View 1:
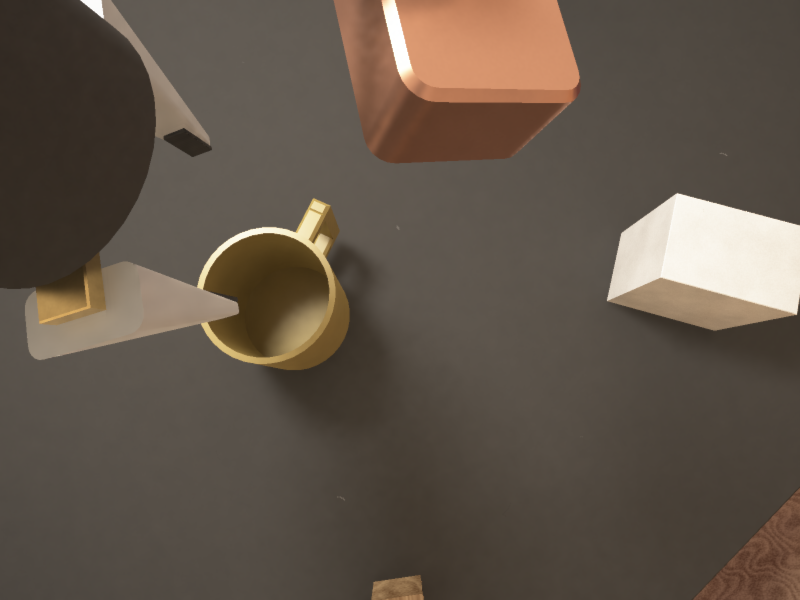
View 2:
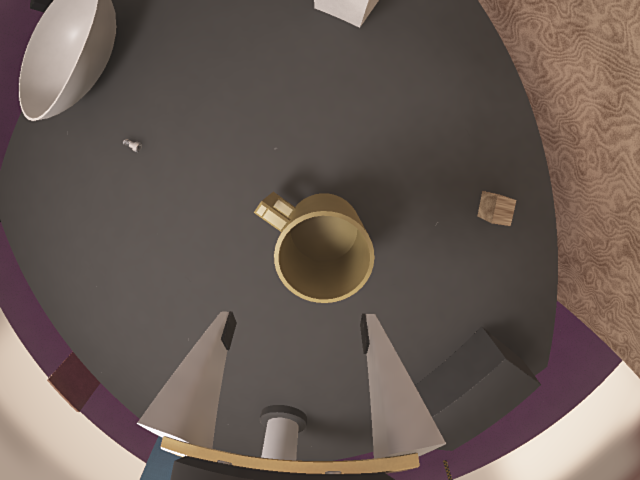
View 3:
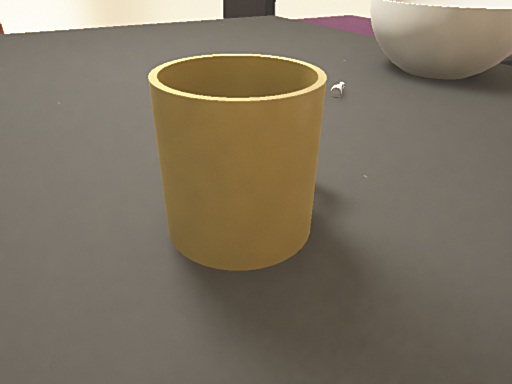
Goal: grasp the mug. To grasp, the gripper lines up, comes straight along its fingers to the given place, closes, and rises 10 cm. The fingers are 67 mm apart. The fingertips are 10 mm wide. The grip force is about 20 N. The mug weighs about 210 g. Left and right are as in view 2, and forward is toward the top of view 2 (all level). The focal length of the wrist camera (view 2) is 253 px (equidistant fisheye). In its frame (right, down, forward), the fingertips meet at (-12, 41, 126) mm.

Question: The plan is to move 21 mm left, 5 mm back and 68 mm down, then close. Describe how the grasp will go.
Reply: The fingers miss it, and close on air.

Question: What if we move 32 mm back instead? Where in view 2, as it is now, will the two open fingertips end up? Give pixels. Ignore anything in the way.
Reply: (244, 357) and (356, 360)

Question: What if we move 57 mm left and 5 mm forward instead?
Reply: (149, 301) and (251, 310)

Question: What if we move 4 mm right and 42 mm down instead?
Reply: (258, 280) and (358, 280)

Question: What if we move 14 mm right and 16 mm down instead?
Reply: (265, 302) and (381, 301)

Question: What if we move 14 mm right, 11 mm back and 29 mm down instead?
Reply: (271, 305) and (375, 305)

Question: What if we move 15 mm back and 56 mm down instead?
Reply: (260, 288) and (349, 289)

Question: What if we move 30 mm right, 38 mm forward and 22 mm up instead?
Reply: (276, 276) and (447, 272)

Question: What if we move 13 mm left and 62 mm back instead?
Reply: (234, 384) and (332, 390)
